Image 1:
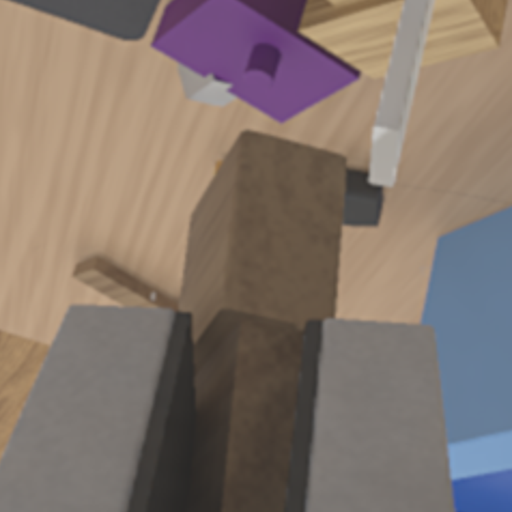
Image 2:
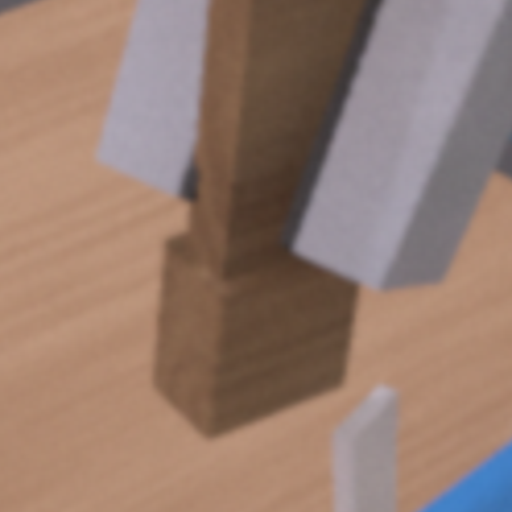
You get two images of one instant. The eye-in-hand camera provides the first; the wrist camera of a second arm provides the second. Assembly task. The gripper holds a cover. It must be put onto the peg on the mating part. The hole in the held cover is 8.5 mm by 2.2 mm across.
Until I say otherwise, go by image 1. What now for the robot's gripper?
Swing the cover's tail end 8 deg left, pivoting on its leading end. Turn it 21 deg counterclockwise, as seen from its tail end. Move the cover 0.0086 m right and 0.0054 m toward the camera. Then slide it straight on.

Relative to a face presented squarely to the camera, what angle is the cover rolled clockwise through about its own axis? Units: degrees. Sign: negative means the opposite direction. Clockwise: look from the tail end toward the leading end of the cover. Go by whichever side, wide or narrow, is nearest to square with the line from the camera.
+16

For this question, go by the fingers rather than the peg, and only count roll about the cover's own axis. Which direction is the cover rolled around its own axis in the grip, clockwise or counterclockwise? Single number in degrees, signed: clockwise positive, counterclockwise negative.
+21
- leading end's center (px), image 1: (265,185)
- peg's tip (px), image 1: (383,157)
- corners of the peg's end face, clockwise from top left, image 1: (373,125), (399,130), (393,187), (369,182)
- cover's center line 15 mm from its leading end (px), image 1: (247,352)
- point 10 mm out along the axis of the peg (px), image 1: (358,266)
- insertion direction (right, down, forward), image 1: [0.21, -0.93, 0.29]
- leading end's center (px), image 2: (248,387)
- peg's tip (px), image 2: (365,412)
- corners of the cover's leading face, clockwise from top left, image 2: (148,386), (287,333), (347,387), (207,444)
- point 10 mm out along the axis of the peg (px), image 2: (365,316)
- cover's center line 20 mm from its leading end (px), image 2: (272,196)
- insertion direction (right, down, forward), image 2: [0.00, 0.76, 0.64]
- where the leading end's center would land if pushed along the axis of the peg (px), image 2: (249,405)
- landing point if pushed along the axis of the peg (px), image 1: (270,165)

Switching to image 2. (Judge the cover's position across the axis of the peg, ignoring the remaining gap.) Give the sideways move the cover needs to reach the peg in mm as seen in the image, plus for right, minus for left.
+10.1 mm

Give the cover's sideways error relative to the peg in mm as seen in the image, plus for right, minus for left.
-10.1 mm

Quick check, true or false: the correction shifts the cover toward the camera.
True

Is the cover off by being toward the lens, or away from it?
Away from the lens, 1.2 mm.
